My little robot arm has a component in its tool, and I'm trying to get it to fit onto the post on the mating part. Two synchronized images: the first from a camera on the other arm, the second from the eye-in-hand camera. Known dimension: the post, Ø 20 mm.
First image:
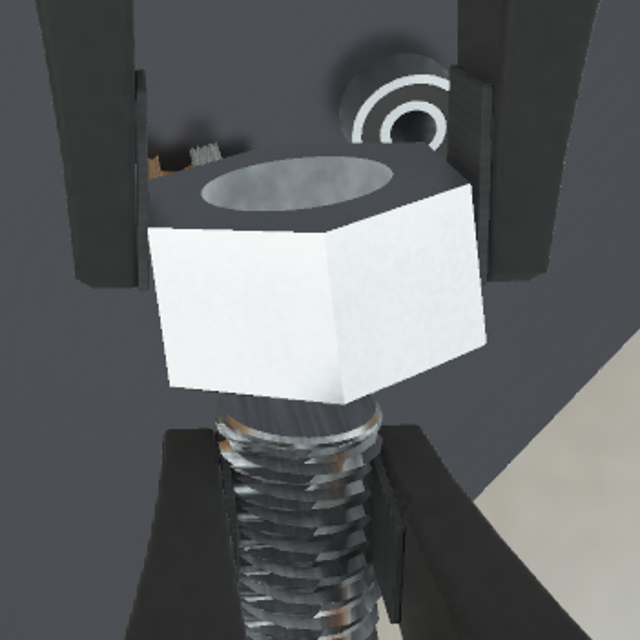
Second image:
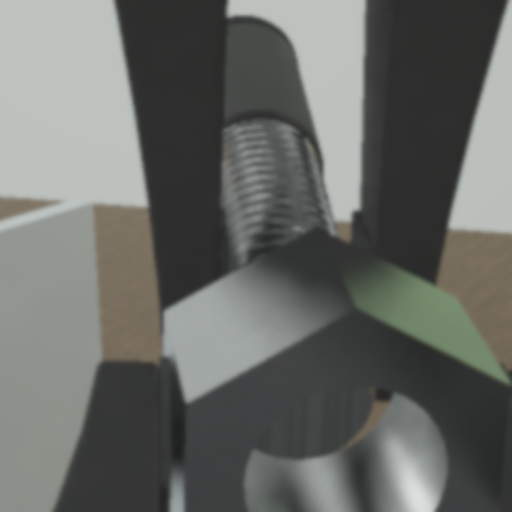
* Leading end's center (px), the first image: (314, 332)
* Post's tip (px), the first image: (298, 401)
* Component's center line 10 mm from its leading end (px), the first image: (303, 244)
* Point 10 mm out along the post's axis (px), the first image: (298, 321)
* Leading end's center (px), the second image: (307, 379)
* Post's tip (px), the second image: (295, 395)
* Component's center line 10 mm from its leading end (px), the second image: (329, 434)
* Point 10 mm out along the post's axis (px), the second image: (303, 446)
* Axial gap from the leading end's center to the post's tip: 13 mm
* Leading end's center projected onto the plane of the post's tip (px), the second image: (297, 319)
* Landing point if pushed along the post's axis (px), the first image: (313, 442)

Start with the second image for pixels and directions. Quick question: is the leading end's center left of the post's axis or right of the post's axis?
Right

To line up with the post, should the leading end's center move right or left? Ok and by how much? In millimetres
2 mm left

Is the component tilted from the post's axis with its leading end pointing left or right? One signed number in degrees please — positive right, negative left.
-7

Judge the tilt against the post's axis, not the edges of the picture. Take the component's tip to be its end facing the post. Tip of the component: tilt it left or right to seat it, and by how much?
Right by 7°

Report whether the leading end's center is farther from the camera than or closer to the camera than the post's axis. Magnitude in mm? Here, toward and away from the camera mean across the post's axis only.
10 mm closer

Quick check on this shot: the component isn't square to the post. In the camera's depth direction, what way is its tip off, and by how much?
Toward the camera, 2°

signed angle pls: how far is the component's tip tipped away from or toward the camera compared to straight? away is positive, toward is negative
-2°
